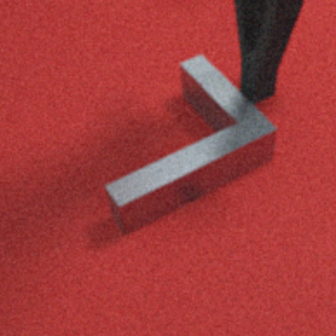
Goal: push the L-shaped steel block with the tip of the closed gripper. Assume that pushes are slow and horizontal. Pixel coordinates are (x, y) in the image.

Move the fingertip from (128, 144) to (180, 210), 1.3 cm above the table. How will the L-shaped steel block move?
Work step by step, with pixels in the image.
In the image, it goes mostly down.
The center of mass is at (204, 144).
The push's line passes left of the center of mass.
Pushing down, left of the center of mass, turns it counterclockwise.
Answer: It slides, and turns counterclockwise by about 30° (seen from above).
